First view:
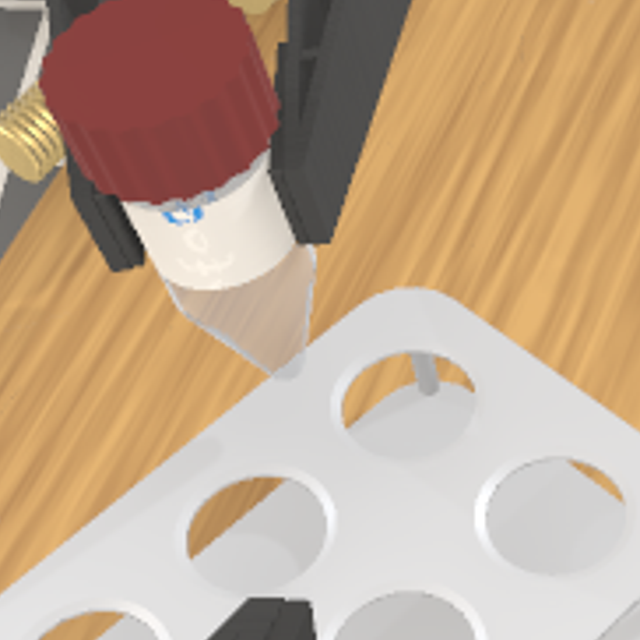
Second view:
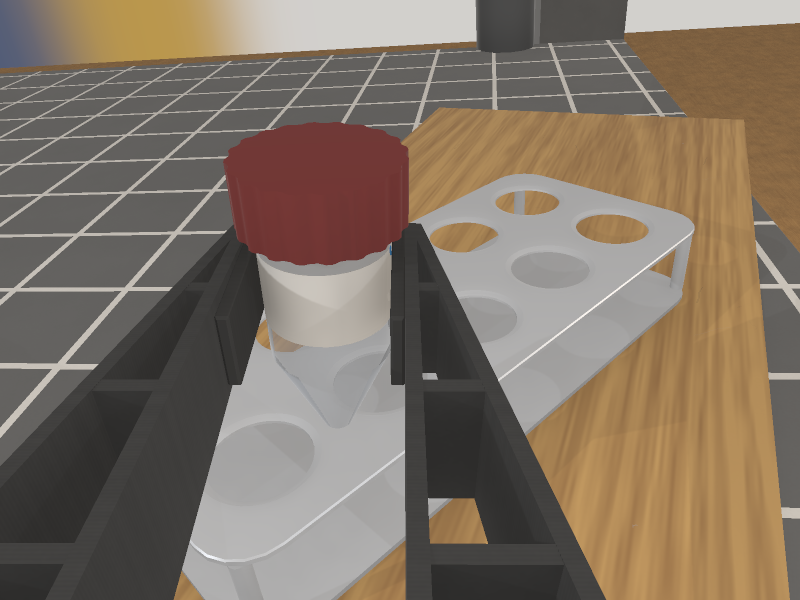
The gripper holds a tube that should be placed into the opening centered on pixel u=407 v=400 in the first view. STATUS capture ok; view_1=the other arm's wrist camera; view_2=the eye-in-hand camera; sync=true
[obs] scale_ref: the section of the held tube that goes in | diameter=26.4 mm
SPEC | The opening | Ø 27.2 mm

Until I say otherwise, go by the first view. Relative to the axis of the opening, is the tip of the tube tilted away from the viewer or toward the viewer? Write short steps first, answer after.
Tip at [286, 367]
50 mm back along its center line: [187, 148]
If it were straight, that would be at [209, 156]
The difference has a component of 14.2 px away from the viewer
At about 4.43 px/mm, that's 14.2 / 4.43 = 3.2 mm
Its back end leans asin(3.2 / 50) = 4° that way, so its tip points toward the viewer
Answer: toward
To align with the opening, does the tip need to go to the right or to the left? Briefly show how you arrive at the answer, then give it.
Tip at [286, 367], opening at [407, 400]
Gap along the axis ≈ 11.7 mm
Pushed straight in, it lands at [301, 407]
Its miss has a component of 103.4 px to the left
Scale that way ≈ 5.04 px/mm
Offset = 103.4 / 5.04 = 20.5 mm
Answer: right
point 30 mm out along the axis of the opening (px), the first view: [379, 292]
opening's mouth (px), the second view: [260, 456]
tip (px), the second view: [338, 418]
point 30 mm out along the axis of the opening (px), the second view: [234, 361]
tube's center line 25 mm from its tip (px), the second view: [331, 336]
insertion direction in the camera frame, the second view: [0.08, 0.84, 0.54]
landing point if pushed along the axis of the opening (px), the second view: [344, 452]
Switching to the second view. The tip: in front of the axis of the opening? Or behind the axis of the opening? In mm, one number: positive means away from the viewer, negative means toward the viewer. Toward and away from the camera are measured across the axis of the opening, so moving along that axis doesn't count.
-6.5
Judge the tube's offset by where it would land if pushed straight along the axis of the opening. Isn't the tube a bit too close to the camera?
Yes
